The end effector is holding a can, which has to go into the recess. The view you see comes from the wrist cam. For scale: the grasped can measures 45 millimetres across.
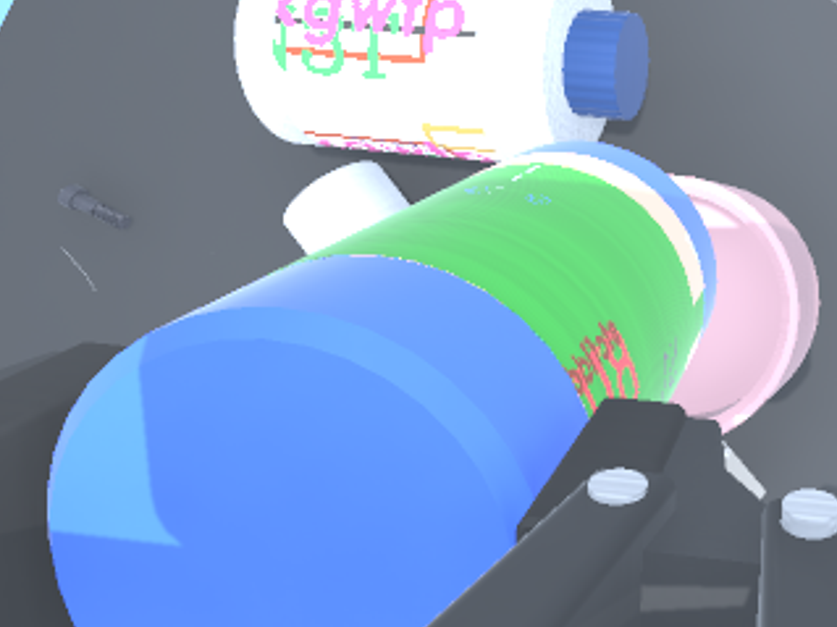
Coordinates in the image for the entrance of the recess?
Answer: [664, 309]
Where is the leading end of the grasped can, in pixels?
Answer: [587, 269]
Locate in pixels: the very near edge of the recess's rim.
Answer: [778, 289]
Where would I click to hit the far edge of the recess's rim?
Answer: [553, 329]
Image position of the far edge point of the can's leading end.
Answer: [474, 290]
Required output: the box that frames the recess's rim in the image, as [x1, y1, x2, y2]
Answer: [552, 192, 780, 428]
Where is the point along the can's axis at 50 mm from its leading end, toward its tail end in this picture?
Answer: [462, 391]
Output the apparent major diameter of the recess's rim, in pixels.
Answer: 236 px
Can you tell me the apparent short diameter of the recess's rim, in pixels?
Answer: 227 px
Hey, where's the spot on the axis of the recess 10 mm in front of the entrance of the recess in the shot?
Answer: [651, 313]
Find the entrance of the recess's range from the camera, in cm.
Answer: 22.0 cm
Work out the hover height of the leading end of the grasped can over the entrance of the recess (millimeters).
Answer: 48 mm
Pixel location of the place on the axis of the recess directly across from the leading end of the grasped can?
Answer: [587, 330]
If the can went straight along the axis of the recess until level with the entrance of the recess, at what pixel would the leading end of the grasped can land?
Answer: [664, 262]
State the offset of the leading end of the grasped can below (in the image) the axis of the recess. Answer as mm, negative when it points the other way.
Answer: -10
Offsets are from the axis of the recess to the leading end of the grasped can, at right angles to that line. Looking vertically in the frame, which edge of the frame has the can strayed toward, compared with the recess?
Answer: The top edge
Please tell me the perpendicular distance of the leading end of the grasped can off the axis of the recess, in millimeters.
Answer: 10 mm
